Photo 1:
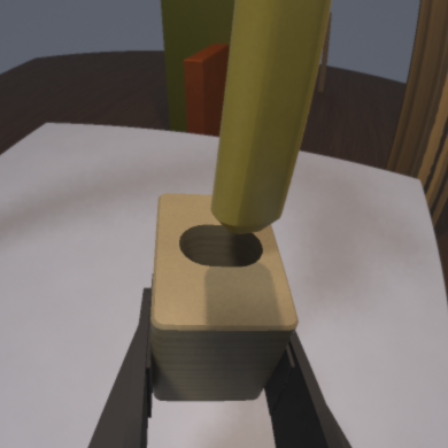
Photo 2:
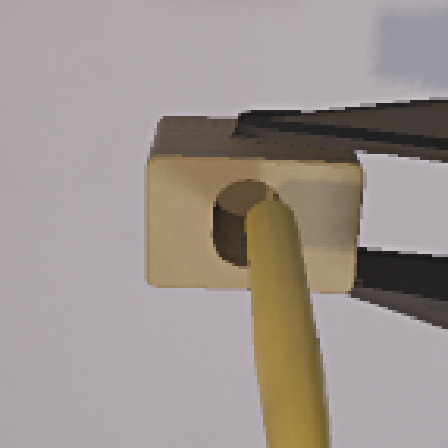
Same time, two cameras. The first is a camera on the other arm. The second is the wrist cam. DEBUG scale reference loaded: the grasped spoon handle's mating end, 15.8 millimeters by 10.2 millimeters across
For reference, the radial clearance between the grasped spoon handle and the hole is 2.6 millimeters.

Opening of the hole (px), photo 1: [221, 244]
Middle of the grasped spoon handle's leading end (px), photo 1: [243, 224]
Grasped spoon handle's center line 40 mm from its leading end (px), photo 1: [278, 36]
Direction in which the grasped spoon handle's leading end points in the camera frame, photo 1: [-0.06, 0.70, 0.71]
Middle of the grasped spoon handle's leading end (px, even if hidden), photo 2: [272, 228]
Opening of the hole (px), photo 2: [247, 224]
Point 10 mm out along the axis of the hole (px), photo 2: [248, 240]
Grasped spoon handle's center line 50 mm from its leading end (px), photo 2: [286, 335]
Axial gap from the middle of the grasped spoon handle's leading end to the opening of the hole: 10.6 mm
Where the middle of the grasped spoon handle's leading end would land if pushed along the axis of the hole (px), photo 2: [270, 211]
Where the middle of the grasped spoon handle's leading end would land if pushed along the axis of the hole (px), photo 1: [236, 258]
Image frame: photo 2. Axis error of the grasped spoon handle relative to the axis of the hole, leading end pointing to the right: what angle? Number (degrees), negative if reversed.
0
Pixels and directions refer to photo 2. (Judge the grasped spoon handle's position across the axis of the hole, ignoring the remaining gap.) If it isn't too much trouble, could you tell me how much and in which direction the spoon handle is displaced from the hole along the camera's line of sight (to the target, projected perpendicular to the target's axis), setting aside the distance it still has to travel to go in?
2.4 mm toward the camera
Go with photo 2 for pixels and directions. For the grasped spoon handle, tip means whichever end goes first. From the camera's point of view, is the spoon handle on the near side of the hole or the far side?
The near side.
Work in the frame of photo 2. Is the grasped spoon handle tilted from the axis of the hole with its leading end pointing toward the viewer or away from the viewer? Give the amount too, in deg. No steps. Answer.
0°
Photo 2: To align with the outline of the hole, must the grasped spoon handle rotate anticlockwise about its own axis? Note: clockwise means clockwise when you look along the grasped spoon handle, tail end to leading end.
No
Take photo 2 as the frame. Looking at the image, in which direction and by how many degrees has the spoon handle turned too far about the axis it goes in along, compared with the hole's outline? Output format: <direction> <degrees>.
counterclockwise 15
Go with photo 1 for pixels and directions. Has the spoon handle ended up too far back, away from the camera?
No
